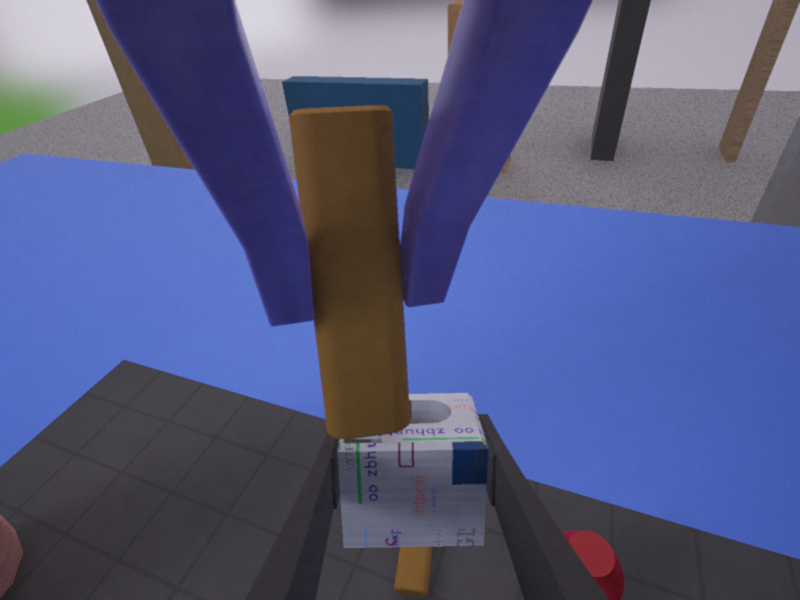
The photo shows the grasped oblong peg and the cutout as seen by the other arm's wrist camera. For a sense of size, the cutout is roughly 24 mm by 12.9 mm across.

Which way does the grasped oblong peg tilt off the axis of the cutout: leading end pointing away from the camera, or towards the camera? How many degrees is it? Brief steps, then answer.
Leading end at (369, 427)
50 mm back along its center line: (351, 232)
If it were straight, that would be at (361, 232)
The difference has a component of 0.1 px away from the camera
At about 0.75 px/mm, that's 0.1 / 0.75 = 0.1 mm
Its rear end leans asin(0.1 / 50) = 0° that way
Final answer: 0°

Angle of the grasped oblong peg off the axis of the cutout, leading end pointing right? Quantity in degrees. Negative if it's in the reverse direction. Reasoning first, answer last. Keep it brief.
Leading end at (369, 427)
50 mm back along its center line: (351, 232)
If it were straight, that would be at (361, 232)
The difference has a component of 9.7 px left
At about 4.47 px/mm, that's 9.7 / 4.47 = 2.2 mm
Its rear end leans asin(2.2 / 50) = 3° that way, so its leading end points right
Final answer: 3

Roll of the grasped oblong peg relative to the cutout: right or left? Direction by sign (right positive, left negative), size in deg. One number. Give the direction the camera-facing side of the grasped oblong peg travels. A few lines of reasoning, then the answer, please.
Across its leading end, its midline runs from (331, 432) to (406, 422)
Matched to the cutout, that would run from (331, 429) to (406, 425)
So it's rolled about 8° right
Final answer: 8

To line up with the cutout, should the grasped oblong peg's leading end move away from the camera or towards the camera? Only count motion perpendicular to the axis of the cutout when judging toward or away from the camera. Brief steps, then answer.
Leading end at (369, 427), cutout at (409, 411)
Gap along the axis ≈ 4.0 mm
Pushed straight in, it lands at (369, 440)
Its miss has a component of 27.7 px towards the camera
Scale that way ≈ 2.03 px/mm
Offset = 27.7 / 2.03 = 13.6 mm
Final answer: away

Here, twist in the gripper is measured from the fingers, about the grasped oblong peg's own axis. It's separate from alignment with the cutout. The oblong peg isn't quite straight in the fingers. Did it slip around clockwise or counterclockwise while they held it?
It slipped around clockwise, 7 degrees.
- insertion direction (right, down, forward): [0.02, 0.95, 0.30]
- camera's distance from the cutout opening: 13.7 cm
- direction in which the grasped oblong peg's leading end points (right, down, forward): [0.06, 0.95, 0.29]
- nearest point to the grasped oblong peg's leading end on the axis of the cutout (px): (409, 399)
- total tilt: 2°
